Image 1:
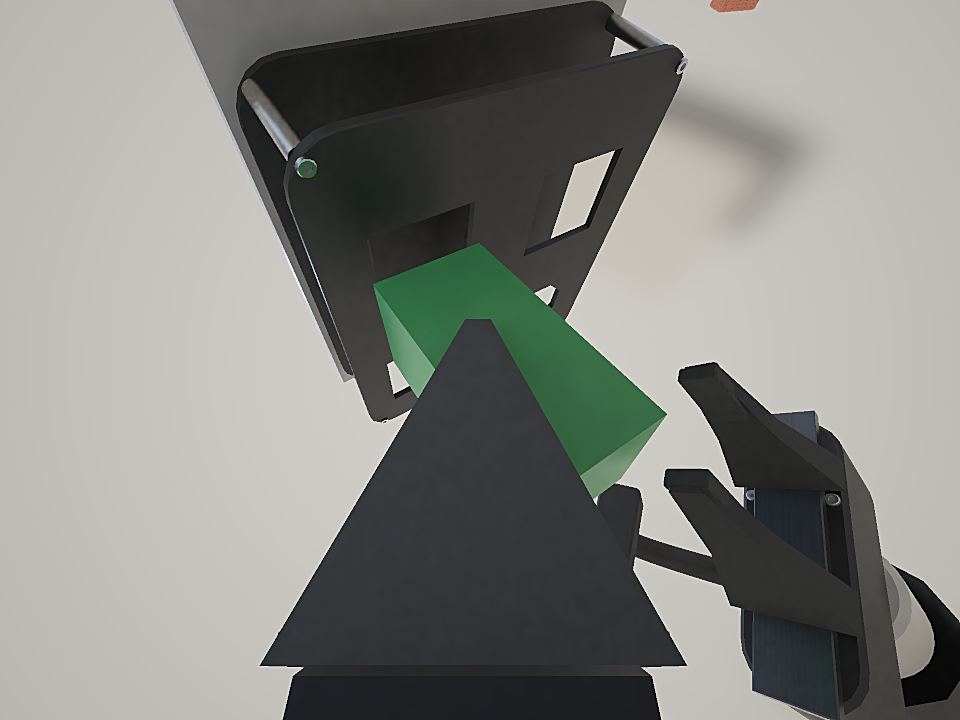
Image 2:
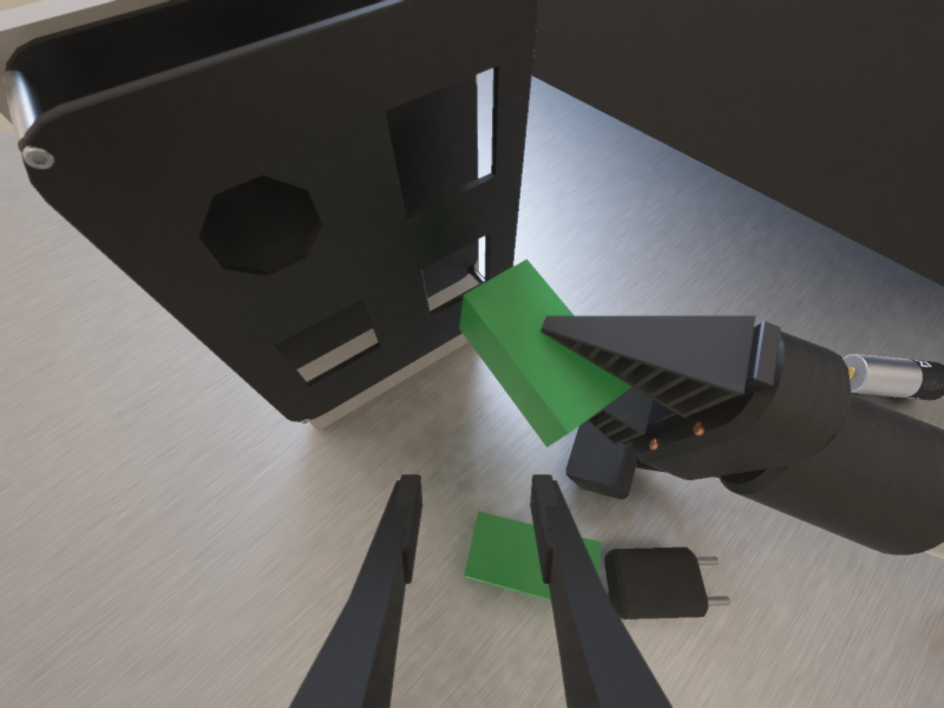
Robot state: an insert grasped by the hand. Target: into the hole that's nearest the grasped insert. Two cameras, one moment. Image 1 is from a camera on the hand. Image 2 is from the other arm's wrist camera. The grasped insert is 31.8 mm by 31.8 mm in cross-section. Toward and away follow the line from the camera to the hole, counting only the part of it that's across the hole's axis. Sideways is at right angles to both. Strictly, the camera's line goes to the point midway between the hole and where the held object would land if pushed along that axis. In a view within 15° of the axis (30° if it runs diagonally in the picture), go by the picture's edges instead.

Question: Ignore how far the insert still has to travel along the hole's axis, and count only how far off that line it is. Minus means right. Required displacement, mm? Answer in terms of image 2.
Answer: 5.6 mm
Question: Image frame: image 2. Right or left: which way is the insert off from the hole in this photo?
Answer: It's off to the right.
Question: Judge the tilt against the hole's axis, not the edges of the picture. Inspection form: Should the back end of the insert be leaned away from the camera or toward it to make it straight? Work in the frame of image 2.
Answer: The back end should be leaned 10° toward the camera.
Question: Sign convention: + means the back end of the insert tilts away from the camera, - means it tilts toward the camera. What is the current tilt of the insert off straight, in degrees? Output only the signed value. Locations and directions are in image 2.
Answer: +10
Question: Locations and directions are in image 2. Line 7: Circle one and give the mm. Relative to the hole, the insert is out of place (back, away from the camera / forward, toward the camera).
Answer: Back, away from the camera, 2.7 mm
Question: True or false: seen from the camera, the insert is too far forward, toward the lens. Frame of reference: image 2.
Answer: False
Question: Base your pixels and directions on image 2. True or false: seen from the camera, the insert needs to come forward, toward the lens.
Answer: True
